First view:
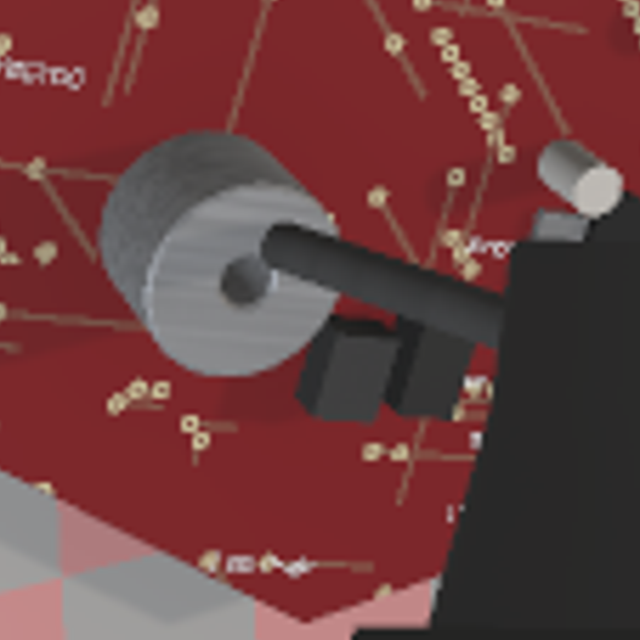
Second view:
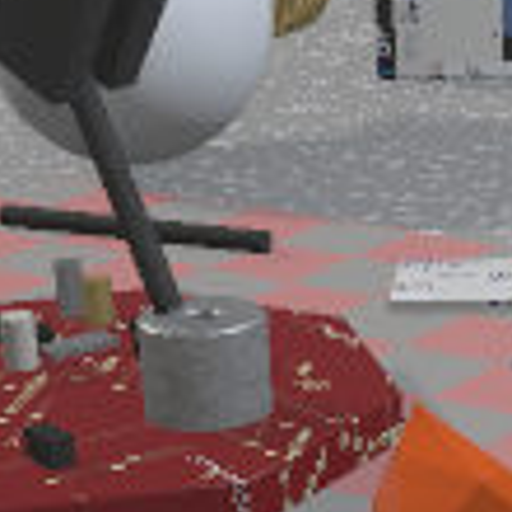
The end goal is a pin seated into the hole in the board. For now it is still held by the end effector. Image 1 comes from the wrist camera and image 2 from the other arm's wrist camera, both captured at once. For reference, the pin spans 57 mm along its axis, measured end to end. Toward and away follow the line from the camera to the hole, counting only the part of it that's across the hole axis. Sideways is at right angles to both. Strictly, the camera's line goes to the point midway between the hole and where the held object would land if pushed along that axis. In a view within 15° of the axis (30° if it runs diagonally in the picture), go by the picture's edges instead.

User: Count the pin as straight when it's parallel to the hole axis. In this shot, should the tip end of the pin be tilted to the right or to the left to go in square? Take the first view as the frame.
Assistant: It should be tilted to the right.
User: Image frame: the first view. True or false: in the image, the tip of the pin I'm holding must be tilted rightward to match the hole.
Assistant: True
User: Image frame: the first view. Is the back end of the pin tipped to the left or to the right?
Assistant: right
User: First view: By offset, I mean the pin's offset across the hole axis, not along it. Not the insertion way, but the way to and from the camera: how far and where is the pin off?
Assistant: 1.2 mm too close to the camera
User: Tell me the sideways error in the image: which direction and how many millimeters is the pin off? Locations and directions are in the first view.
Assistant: Right, 4.0 mm
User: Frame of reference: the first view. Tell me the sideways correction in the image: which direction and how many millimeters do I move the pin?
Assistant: Left, 4.0 mm
